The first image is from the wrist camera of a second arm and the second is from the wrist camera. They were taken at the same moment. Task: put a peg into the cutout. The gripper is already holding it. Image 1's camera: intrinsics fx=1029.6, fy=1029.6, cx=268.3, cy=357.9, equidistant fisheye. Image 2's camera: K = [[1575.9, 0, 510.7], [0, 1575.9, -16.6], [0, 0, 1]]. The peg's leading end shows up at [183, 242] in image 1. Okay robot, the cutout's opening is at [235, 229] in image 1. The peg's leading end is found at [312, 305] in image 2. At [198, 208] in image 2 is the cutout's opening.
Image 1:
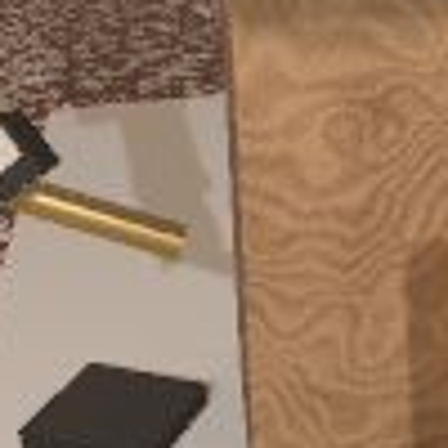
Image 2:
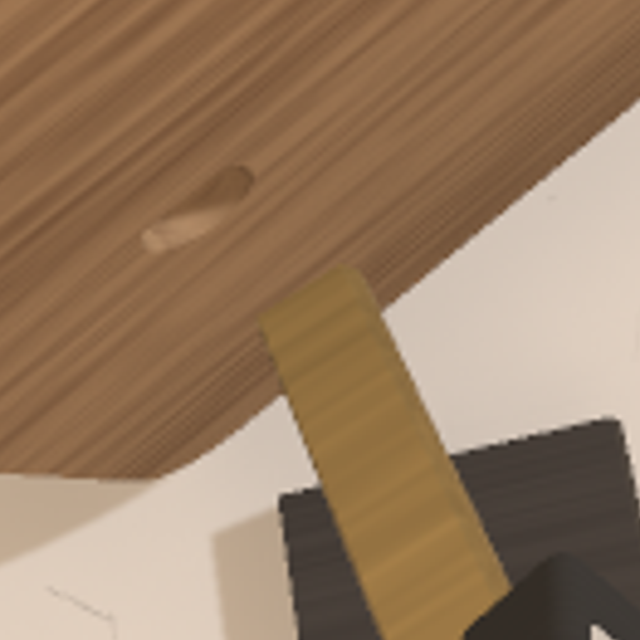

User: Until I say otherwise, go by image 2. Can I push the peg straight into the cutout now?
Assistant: No. Swing the peg's back end 9° to the right and 19° away from the viewer, pivoting on its leading end. Twist it 3° anticlockwise, as seen from its back end. Shift the peg 2.8 mm to the left and 0.5 mm toward the viewer. Then slide it straight in.
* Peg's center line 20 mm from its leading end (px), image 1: [93, 214]
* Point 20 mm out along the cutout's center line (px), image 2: [346, 424]
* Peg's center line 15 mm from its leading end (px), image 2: [385, 472]
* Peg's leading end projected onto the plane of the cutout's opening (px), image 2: [231, 188]
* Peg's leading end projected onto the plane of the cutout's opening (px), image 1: [235, 238]

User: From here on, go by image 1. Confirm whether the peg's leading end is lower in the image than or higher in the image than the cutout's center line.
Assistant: Lower
